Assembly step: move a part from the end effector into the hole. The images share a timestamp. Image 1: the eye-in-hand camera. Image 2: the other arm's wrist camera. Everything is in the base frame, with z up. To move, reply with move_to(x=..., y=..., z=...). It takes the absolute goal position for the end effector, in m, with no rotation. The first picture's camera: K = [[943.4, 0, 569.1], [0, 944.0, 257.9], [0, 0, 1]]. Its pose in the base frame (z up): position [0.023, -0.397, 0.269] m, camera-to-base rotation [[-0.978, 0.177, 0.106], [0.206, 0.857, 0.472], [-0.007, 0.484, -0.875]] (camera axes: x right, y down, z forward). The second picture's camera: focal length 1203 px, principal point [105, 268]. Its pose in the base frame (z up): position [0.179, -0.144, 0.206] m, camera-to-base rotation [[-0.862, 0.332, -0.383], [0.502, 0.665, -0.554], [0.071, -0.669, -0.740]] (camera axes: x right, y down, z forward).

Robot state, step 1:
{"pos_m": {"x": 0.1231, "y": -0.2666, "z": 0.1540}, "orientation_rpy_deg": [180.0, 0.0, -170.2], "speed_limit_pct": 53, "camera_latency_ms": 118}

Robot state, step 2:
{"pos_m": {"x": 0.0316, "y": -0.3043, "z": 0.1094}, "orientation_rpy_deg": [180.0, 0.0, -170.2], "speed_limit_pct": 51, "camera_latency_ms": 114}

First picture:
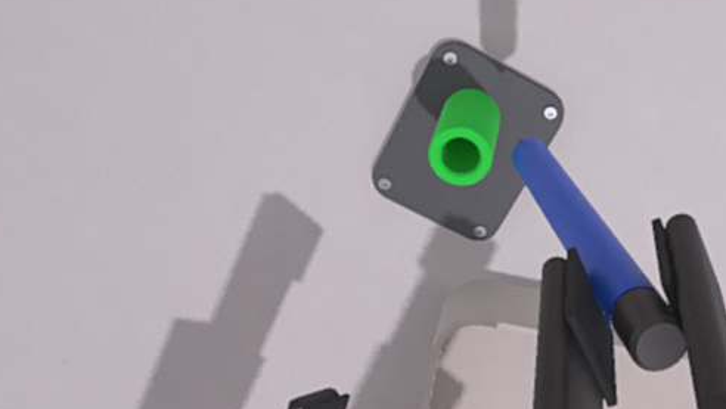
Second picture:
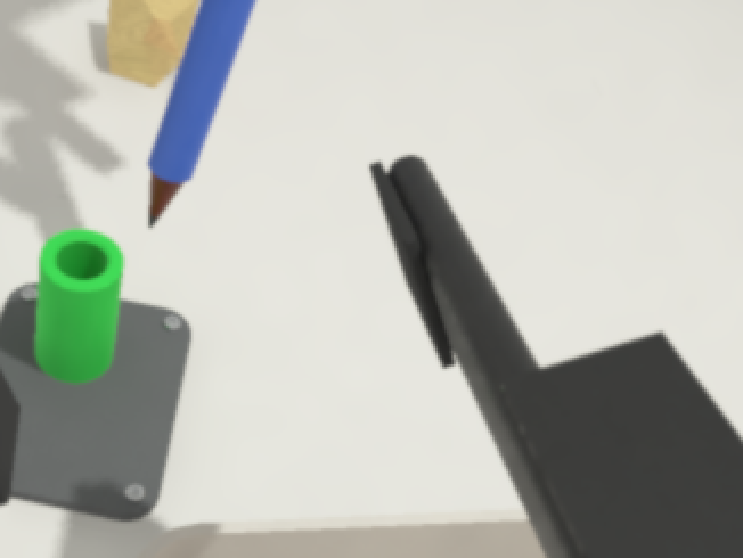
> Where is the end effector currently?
{"x": 0.0316, "y": -0.3043, "z": 0.1094}

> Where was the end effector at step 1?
{"x": 0.1231, "y": -0.2666, "z": 0.1540}

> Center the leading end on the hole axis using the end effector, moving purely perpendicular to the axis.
move_to(x=0.0503, y=-0.3031, z=0.1094)

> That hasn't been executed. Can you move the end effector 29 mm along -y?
move_to(x=0.0316, y=-0.3333, z=0.1094)
